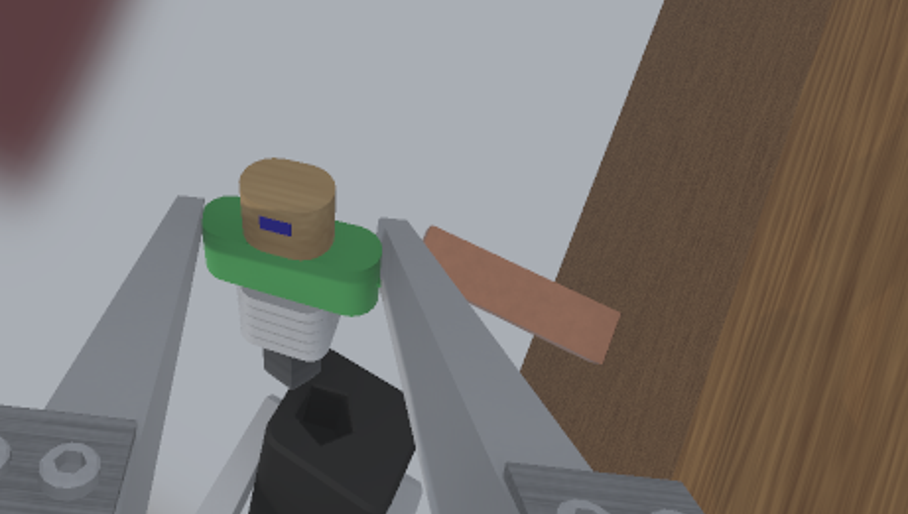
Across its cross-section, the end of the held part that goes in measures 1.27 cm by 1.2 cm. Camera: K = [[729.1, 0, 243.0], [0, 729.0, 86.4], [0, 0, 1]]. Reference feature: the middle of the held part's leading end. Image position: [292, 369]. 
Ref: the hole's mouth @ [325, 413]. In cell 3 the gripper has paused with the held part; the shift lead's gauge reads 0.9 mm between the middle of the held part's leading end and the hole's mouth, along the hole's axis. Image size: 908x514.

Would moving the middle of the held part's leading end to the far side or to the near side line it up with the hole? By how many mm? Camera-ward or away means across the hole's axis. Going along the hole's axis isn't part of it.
near side, 7 mm
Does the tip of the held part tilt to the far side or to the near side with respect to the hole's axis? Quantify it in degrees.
near side, 3 deg
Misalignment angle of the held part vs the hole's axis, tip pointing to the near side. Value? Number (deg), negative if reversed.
3
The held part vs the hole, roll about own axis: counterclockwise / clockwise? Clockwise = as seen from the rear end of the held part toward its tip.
counterclockwise
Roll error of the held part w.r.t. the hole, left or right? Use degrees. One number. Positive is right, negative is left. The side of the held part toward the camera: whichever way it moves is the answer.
10
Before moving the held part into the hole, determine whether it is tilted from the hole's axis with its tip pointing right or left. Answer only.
right
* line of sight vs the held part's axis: 33 deg
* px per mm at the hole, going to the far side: 4.4
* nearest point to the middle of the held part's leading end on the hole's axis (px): [326, 411]
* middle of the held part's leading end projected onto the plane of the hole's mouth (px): [292, 371]
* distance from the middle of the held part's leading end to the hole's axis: 12 mm
